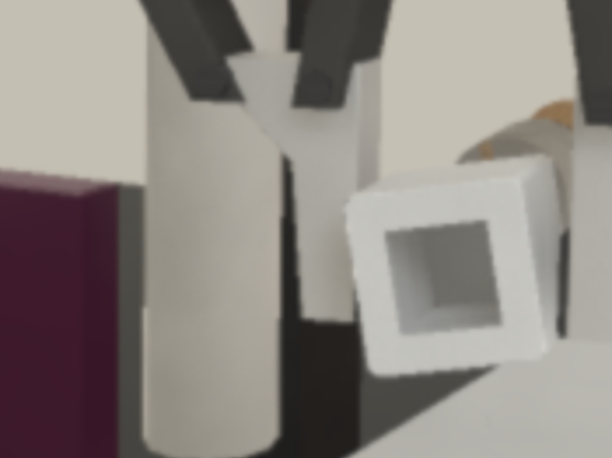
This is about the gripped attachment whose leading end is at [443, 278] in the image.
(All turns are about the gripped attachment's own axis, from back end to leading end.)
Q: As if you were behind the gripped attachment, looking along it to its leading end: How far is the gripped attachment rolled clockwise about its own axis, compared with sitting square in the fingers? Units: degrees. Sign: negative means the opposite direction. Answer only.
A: 10
